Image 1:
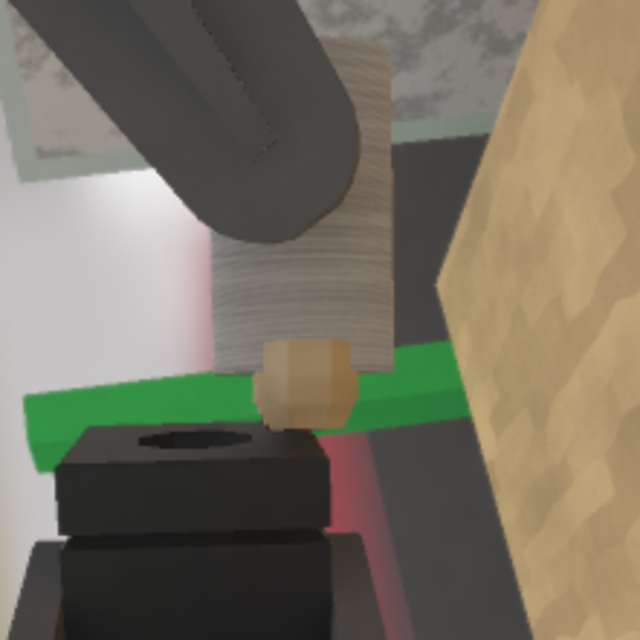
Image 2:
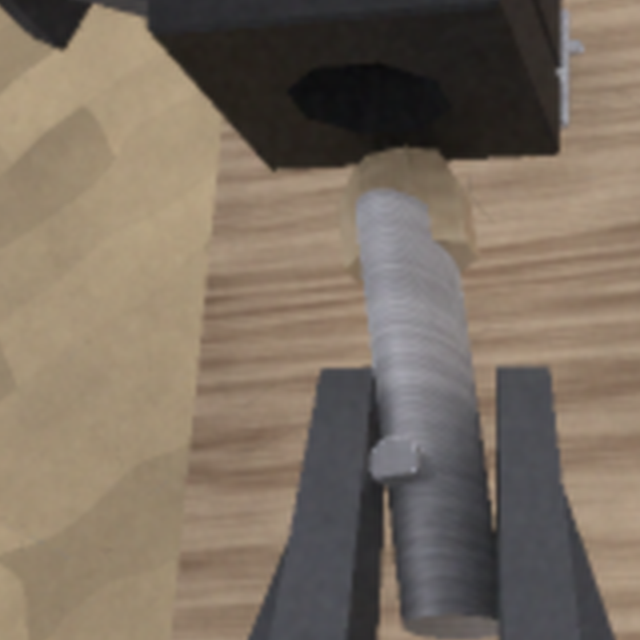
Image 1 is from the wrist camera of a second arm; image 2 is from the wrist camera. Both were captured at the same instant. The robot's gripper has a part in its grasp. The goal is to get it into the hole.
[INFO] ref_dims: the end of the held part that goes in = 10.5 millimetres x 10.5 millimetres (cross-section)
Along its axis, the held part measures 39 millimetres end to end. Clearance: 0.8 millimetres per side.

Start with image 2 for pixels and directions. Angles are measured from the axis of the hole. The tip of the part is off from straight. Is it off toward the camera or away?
away

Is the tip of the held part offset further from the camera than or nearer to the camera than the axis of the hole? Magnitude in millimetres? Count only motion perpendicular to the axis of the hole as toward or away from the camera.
Further, 11.3 mm

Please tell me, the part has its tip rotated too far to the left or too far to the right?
Too far to the left.

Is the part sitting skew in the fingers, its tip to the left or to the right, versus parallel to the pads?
Left

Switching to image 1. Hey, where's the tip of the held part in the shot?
(304, 429)

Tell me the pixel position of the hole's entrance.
(194, 439)

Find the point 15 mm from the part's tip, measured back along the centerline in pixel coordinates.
(302, 285)

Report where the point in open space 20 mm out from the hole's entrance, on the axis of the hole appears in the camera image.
(187, 244)

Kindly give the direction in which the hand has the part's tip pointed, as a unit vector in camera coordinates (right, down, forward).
[0.02, 1.00, 0.06]

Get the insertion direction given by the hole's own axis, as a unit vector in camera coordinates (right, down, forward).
[0.03, 0.97, 0.22]

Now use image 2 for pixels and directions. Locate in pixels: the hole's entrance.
(369, 100)

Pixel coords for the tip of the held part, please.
(400, 167)

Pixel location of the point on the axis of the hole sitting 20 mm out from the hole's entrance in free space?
(355, 345)

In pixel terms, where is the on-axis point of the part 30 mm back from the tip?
(442, 511)

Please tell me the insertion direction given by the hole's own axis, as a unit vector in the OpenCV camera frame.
[0.03, -0.95, 0.30]

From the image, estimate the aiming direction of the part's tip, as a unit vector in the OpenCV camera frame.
[-0.13, -0.94, 0.32]

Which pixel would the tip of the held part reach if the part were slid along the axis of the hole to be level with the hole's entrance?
(400, 159)

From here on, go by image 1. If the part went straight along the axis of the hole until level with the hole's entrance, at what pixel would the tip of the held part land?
(304, 436)

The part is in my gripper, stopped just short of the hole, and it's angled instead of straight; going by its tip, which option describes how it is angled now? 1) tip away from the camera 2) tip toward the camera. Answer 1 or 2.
2

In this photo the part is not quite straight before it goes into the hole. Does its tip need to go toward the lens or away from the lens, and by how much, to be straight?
Away from the lens, 9°
